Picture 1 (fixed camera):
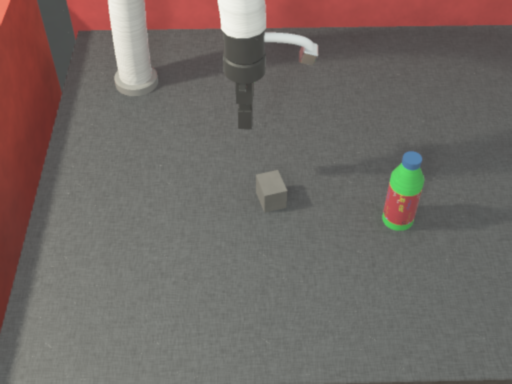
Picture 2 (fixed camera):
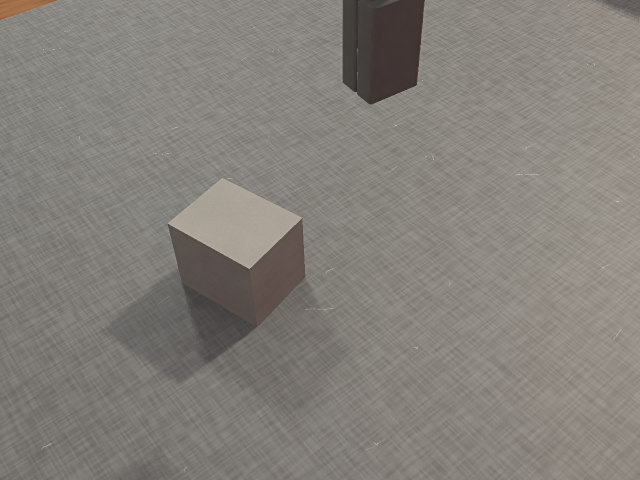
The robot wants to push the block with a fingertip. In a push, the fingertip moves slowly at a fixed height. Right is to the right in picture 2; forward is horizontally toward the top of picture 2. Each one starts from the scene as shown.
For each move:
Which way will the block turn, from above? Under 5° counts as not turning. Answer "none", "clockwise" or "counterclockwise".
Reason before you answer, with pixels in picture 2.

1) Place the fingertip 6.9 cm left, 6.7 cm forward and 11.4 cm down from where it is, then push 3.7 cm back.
Center of mass: [239, 251]
Path: [244, 187] to [239, 234]
Looking along the push, its line passes 0.1 cm right of the center of mass.
The fingertip meets that side 36° from head-on, so it slides along it, and the force ends up right of the center of mass.
That turns it counterclockwise.
Answer: counterclockwise

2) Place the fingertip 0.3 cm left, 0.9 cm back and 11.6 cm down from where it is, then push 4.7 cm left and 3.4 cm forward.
Center of mass: [239, 251]
Path: [365, 290] to [275, 242]
Looking along the push, its line passes 1.9 cm right of the center of mass.
Pushing on the right turns it counterclockwise.
Answer: counterclockwise

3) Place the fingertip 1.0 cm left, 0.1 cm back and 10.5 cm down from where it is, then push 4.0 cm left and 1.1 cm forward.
Center of mass: [239, 251]
Path: [350, 263] to [272, 249]
Looking along the push, its line passes 0.1 cm right of the center of mass.
That leaves almost no lever to turn it.
Answer: none
